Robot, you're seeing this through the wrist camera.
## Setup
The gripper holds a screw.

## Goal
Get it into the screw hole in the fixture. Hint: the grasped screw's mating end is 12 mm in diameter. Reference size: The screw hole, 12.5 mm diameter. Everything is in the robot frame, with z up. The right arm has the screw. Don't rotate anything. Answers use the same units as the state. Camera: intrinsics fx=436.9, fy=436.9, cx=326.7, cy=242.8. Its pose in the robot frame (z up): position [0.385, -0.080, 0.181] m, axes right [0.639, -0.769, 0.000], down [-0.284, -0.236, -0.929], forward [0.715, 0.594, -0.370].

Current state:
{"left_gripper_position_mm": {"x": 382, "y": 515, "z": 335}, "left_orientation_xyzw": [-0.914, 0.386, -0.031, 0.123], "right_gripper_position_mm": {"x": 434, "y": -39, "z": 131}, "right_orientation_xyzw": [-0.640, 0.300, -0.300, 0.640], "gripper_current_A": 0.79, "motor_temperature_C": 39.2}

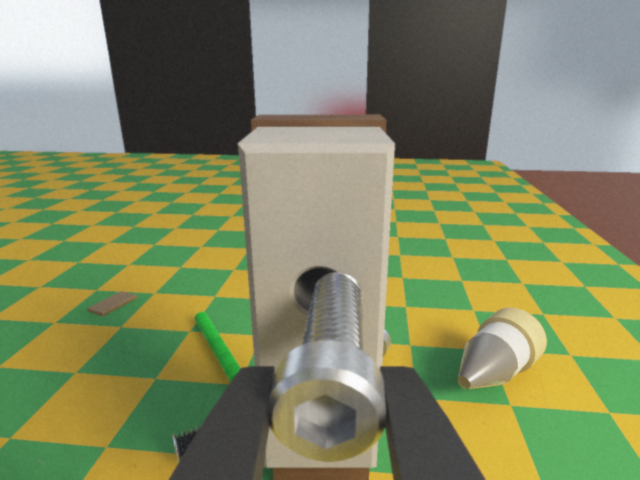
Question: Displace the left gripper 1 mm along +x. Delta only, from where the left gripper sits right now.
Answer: {"x": 1, "y": 0, "z": 0}

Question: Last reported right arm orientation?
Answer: [-0.640, 0.300, -0.300, 0.640]
